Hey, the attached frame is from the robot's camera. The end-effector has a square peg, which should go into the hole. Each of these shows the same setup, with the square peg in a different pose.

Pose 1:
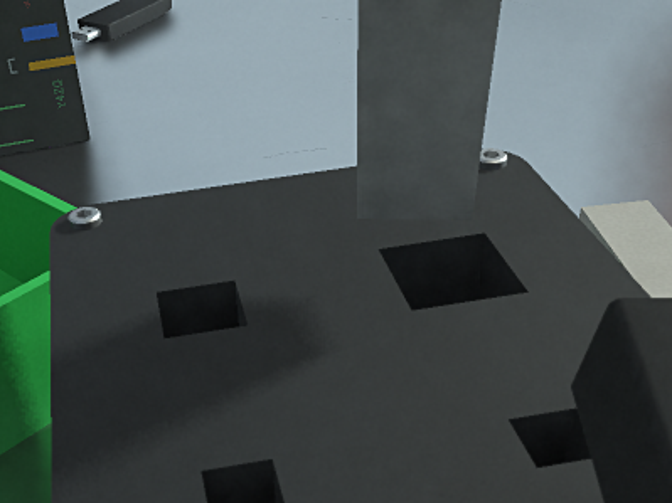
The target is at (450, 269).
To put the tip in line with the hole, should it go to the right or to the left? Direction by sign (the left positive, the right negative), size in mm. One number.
-5
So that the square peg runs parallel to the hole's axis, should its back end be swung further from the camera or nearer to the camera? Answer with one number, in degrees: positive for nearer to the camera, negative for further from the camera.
-12
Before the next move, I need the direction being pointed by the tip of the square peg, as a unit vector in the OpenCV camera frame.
[0.10, 0.60, 0.80]
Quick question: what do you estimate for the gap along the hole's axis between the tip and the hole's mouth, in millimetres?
13 mm

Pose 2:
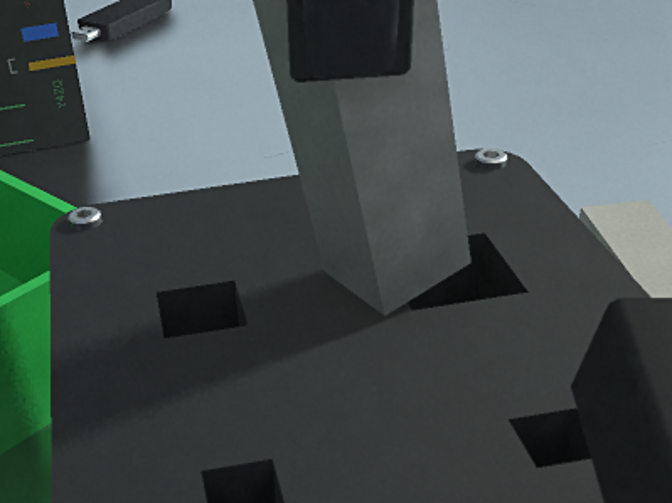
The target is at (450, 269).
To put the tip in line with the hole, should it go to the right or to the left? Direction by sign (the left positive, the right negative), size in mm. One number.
-7
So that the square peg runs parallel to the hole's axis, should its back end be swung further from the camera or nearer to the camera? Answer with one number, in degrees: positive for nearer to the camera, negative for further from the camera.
-5
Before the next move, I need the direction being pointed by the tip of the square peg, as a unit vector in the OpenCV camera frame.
[0.27, 0.69, 0.67]
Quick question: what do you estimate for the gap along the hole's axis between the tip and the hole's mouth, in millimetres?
2 mm

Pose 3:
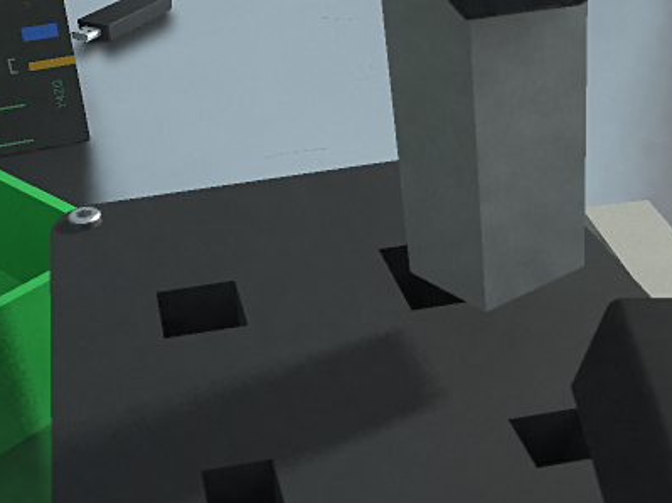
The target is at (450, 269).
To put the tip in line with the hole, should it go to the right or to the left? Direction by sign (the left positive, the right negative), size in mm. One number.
5
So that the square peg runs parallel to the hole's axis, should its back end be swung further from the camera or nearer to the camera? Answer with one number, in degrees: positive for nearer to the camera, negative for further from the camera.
4
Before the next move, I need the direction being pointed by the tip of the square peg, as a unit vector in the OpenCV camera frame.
[0.20, 0.81, 0.55]
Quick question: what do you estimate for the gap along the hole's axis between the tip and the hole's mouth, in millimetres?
9 mm

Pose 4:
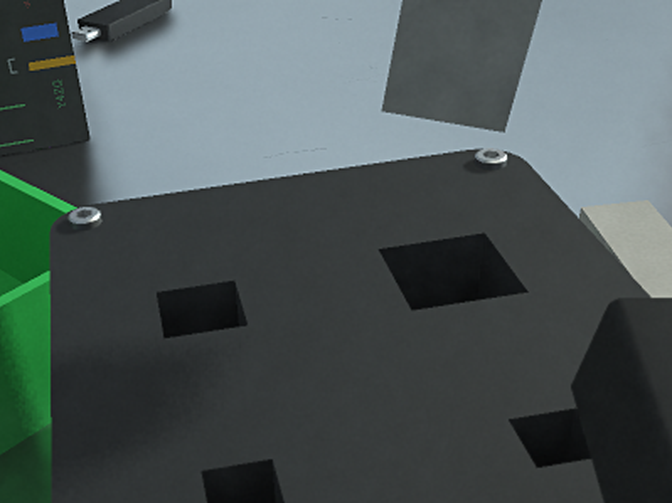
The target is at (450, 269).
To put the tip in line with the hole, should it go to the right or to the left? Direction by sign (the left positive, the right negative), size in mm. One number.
-2
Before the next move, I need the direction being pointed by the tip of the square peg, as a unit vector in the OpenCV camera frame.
[-0.08, 0.75, 0.65]
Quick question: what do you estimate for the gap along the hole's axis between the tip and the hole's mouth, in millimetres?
24 mm

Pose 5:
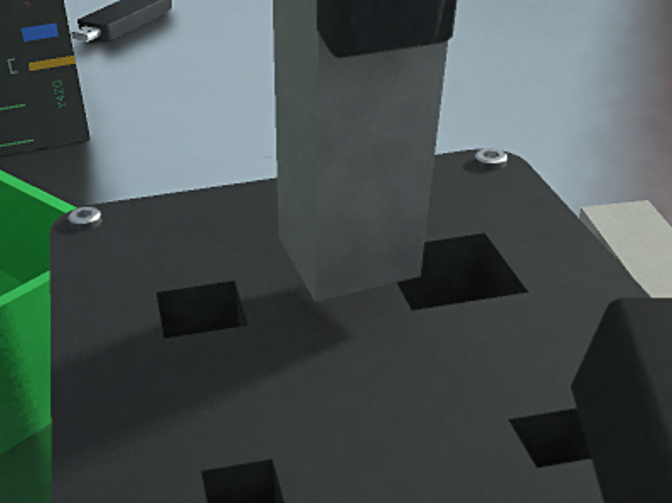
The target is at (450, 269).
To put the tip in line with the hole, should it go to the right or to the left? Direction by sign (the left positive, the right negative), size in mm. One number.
-13
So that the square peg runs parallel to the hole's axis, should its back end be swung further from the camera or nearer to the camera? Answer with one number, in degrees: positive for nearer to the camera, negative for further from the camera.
-6
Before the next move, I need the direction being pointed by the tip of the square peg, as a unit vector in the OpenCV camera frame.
[0.05, 0.68, 0.73]
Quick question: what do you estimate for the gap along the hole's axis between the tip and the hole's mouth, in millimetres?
6 mm

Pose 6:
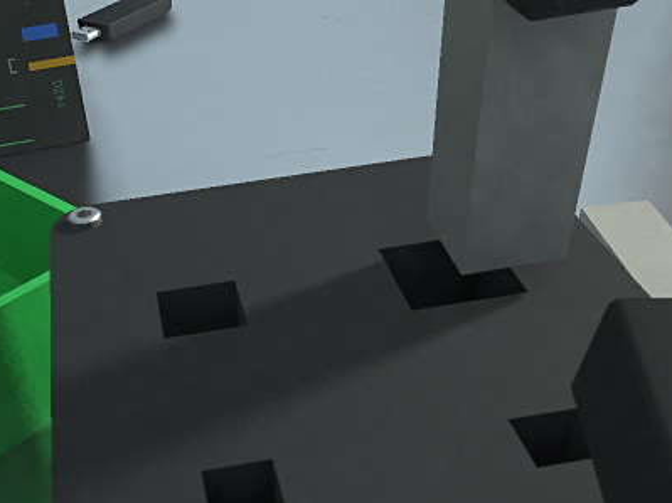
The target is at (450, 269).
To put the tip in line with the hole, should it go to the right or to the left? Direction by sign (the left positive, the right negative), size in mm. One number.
5
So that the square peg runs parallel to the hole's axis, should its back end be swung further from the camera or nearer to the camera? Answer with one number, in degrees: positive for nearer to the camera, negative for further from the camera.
-2
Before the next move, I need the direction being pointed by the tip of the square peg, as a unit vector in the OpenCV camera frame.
[0.07, 0.73, 0.68]
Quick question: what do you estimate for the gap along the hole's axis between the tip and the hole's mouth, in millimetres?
4 mm
